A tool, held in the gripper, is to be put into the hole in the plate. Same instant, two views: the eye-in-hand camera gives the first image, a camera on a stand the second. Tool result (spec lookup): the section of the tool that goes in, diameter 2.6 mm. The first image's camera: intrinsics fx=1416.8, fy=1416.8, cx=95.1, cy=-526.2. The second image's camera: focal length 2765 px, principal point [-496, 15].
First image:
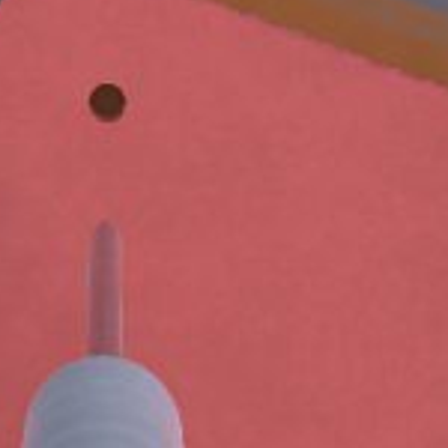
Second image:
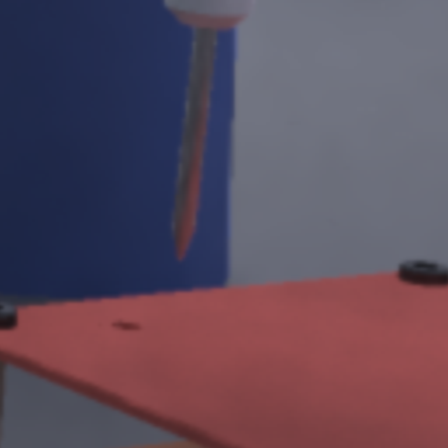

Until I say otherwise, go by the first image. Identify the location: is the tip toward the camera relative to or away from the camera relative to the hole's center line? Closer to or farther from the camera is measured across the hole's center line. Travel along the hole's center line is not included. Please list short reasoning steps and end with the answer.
The first image: tip at [105, 219], hole at [107, 103]
The second image: tip at [179, 259], hole at [126, 325]
Let g be the gap along the axis, d the offset away from the first image's camera, and s the offset to the right in the first image
s ≈ -0.8 mm
In the first image it looks 9.2 mm out along the axis: 0.3 g + 0.95 d + 0.01 s = 9.2
In the second image it looks 8.7 mm out along the axis: 0.97 g - 0.1 d + 0.22 s = 8.7
Solving: g = 9.8 mm, d = 6.6 mm
Answer: Away
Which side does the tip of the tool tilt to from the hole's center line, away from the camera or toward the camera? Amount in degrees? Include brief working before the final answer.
Tip at [105, 219]
30 mm back along its center line: [103, 426]
If it were straight, that would be at [115, 405]
The difference has a component of 20.1 px away from the camera
At about 16.26 px/mm, that's 20.1 / 16.26 = 1.2 mm
Its rear end leans asin(1.2 / 30) = 2° that way, so its tip points toward the camera
Answer: Toward, 2°
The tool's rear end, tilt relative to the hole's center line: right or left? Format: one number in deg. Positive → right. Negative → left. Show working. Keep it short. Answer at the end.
Tip at [105, 219]
30 mm back along its center line: [103, 426]
If it were straight, that would be at [115, 405]
The difference has a component of 14.1 px left
At about 15.22 px/mm, that's 14.1 / 15.22 = 0.9 mm
Its rear end leans asin(0.9 / 30) = 2° that way, so its tip points right
Answer: -2
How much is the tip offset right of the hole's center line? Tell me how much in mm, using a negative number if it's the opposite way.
-0.8
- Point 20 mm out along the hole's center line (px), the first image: [113, 184]
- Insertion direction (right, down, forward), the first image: [-0.02, 0.12, 0.99]
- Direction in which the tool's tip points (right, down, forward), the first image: [0.01, 0.07, 1.00]
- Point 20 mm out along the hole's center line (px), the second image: [139, 167]
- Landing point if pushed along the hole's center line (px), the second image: [172, 337]
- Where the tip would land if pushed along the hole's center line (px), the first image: [103, 176]
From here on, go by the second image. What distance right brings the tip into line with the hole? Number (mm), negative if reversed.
-5.6
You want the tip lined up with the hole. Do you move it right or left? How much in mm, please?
Left, 5.6 mm
